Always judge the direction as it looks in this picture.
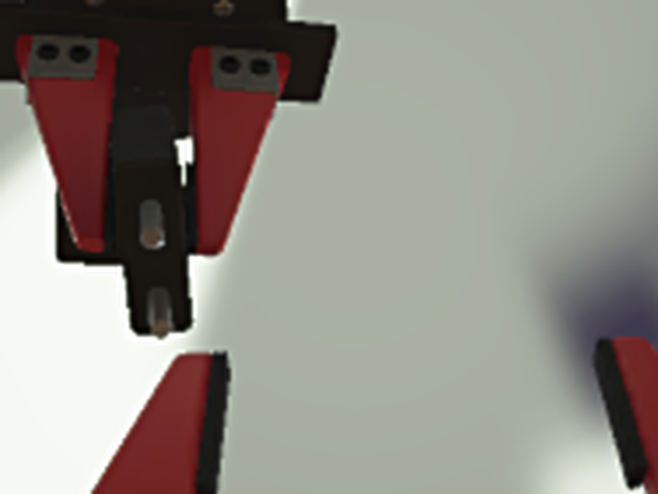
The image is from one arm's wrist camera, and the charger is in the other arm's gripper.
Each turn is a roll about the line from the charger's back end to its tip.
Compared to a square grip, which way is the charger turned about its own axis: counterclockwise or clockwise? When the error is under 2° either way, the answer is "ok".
Counterclockwise
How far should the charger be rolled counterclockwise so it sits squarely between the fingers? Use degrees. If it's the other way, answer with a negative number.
-8
